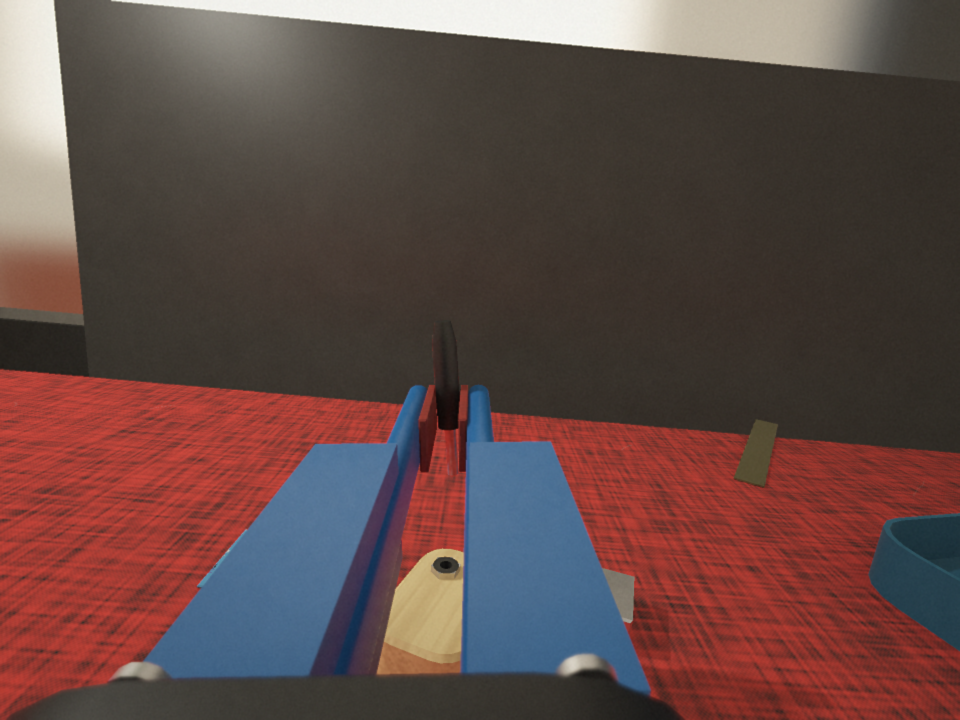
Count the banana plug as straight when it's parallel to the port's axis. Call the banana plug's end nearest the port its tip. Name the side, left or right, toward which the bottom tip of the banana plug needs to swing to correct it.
left
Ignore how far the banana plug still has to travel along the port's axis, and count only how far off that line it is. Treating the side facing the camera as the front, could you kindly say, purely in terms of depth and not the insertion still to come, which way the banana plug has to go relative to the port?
Toward the front
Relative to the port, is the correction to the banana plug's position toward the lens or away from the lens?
Toward the lens
